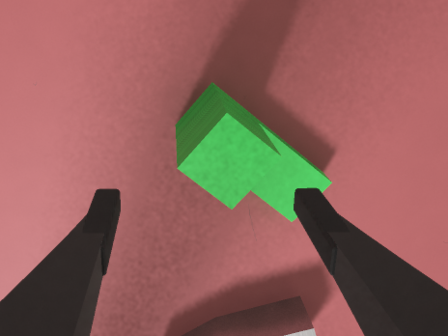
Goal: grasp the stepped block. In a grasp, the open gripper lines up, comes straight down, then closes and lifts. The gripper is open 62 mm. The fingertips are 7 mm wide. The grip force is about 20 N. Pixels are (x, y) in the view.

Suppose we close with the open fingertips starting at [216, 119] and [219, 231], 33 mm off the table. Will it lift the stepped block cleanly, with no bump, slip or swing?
No.
